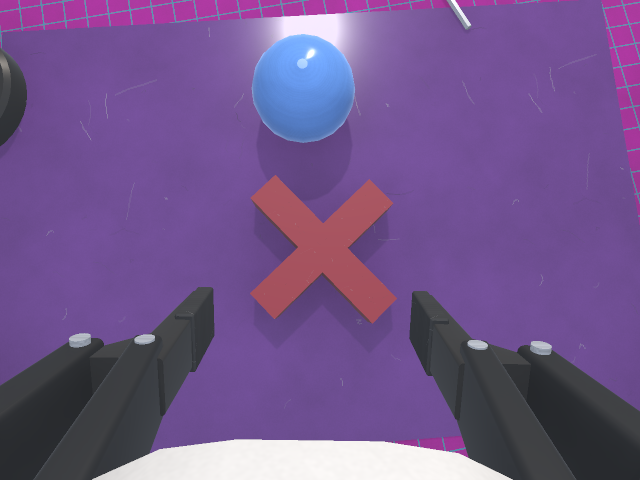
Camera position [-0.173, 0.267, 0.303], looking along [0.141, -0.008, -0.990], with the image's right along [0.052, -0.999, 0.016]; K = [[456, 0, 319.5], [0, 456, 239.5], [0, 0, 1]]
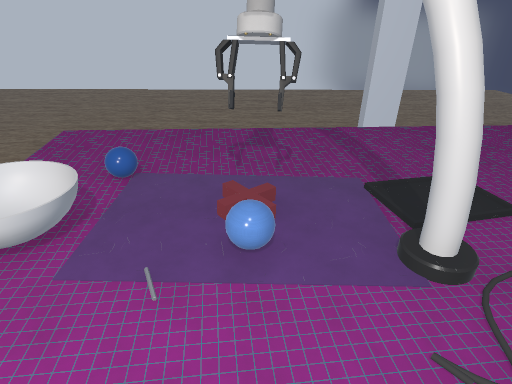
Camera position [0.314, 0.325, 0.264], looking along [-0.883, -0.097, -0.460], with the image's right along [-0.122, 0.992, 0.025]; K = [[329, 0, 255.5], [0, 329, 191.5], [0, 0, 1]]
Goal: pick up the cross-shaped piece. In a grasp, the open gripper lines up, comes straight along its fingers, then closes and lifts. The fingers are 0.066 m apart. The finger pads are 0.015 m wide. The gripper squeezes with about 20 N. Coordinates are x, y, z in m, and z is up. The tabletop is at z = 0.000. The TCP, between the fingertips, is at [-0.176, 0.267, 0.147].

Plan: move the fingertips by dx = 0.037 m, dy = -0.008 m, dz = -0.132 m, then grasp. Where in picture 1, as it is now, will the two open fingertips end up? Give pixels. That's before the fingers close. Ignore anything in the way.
[275, 249] and [379, 252]

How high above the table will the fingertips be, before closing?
0.015 m

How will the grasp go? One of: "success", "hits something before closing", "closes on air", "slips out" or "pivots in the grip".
success

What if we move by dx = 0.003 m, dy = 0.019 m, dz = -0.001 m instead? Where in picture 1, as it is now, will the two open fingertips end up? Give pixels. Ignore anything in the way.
[159, 299] and [354, 303]

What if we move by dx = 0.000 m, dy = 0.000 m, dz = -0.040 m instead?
[234, 310] and [390, 313]

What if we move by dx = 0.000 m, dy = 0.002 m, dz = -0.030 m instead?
[224, 310] and [389, 313]

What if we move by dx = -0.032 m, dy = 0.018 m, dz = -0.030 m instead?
[178, 391] and [347, 394]
